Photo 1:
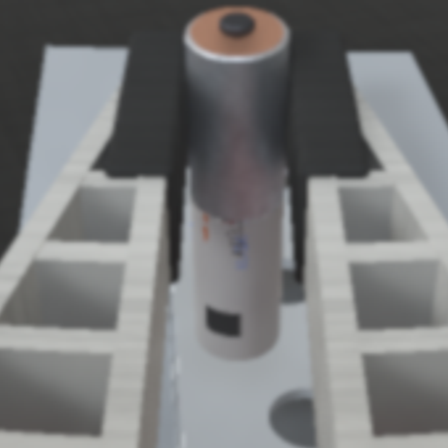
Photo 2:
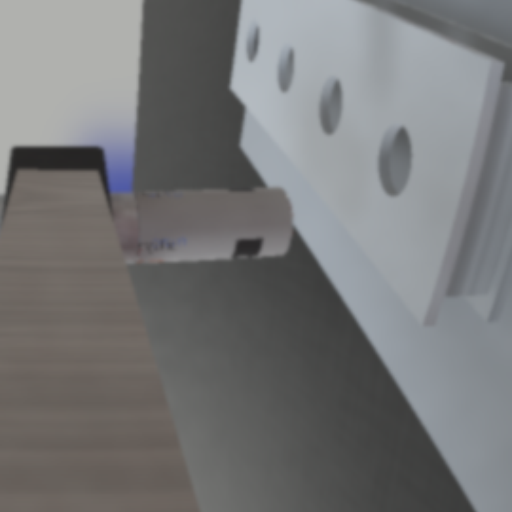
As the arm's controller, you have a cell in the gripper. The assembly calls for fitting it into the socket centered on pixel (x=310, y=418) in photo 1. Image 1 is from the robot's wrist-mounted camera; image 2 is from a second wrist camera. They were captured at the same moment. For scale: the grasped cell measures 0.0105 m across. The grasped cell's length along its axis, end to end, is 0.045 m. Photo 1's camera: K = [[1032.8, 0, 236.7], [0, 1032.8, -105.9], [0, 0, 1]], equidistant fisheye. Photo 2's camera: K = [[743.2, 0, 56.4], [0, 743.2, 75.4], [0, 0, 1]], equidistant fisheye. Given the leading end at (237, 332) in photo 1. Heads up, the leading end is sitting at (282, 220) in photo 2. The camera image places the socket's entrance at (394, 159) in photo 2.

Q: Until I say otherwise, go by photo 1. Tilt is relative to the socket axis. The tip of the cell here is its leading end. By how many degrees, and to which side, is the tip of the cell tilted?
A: 3.6° to the right
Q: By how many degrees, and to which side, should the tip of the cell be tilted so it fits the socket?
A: 3.6° to the left
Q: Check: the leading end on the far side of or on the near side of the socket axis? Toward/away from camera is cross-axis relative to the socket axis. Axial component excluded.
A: near side
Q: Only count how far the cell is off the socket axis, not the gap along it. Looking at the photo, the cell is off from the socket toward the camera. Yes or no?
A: Yes
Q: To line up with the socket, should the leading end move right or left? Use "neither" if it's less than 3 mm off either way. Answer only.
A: right
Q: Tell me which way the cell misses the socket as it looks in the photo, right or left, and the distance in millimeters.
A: Left, 10.8 millimeters
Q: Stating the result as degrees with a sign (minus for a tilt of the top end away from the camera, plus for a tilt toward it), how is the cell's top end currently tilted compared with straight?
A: +3.2°
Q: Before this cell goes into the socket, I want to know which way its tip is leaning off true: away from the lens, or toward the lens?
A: Away from the lens
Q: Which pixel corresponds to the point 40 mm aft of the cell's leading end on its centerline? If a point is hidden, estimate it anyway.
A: (237, 63)
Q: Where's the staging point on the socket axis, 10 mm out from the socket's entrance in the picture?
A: (318, 368)
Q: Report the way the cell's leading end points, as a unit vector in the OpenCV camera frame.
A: [0.00, 0.92, 0.39]
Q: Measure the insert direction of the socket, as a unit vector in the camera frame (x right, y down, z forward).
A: [-0.07, 0.94, 0.34]
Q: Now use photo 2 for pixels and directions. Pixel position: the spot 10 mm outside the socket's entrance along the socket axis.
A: (336, 157)
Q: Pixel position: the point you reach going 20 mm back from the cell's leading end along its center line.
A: (154, 226)
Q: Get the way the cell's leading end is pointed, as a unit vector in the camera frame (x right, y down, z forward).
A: [1.00, -0.01, 0.05]
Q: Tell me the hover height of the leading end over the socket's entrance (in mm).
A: 16.6 mm
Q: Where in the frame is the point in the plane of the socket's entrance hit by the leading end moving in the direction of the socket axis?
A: (378, 222)
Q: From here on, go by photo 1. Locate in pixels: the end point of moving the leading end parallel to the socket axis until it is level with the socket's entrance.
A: (229, 418)
